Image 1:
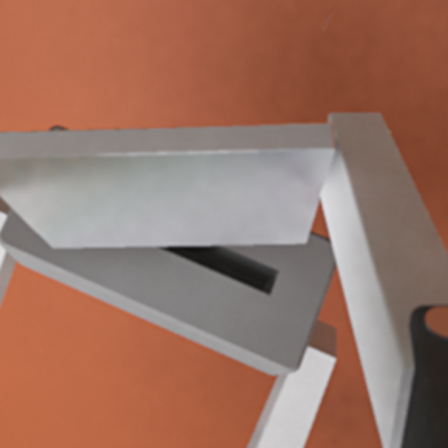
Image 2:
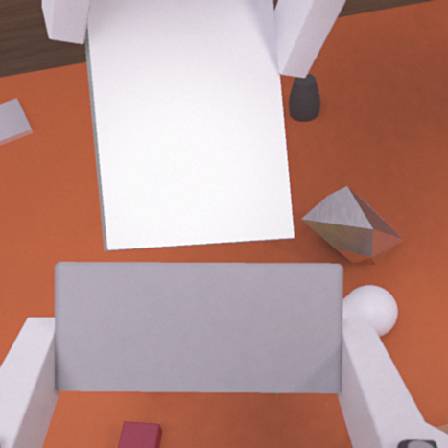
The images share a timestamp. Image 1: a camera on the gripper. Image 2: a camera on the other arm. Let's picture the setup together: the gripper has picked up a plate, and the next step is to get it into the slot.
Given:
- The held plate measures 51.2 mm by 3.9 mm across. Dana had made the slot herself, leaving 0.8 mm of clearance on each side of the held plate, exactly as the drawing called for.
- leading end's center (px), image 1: (178, 236)
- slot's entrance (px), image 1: (156, 232)
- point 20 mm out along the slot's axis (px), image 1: (156, 216)
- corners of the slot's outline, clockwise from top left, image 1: (47, 171), (279, 270), (270, 295), (36, 194)
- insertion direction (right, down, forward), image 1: [0.00, 0.33, 0.94]
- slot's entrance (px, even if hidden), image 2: (185, 263)
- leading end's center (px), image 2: (204, 244)
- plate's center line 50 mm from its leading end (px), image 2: (186, 48)
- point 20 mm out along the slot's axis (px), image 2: (186, 185)
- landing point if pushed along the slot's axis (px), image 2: (203, 263)
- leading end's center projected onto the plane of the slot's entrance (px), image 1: (177, 239)
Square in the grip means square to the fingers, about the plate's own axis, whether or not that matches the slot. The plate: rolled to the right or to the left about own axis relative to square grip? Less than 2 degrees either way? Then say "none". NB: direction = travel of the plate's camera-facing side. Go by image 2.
none
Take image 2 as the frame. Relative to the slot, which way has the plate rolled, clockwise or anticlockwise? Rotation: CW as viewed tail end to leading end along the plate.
anticlockwise
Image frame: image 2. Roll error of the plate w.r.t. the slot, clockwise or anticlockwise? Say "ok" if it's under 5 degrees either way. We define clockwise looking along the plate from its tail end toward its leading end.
anticlockwise
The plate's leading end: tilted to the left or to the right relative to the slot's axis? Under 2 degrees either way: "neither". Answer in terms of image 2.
right
